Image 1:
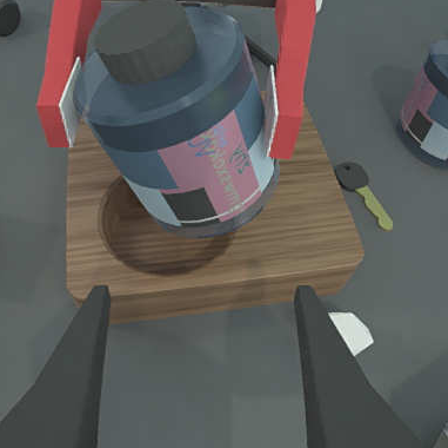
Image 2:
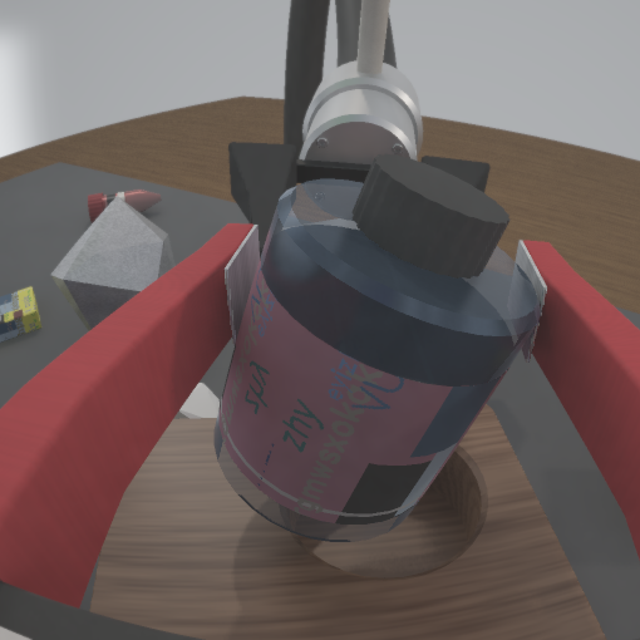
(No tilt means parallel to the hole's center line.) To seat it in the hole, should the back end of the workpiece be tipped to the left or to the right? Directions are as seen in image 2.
left

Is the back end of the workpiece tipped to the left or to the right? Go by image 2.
right

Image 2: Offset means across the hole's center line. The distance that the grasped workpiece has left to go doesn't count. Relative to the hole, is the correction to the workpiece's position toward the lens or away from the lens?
Away from the lens

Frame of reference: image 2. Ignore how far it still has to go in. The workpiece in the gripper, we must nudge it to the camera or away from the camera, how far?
Away from the camera, 3.3 mm.

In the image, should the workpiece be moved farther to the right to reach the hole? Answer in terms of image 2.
Yes

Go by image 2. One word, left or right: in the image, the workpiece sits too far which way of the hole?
left
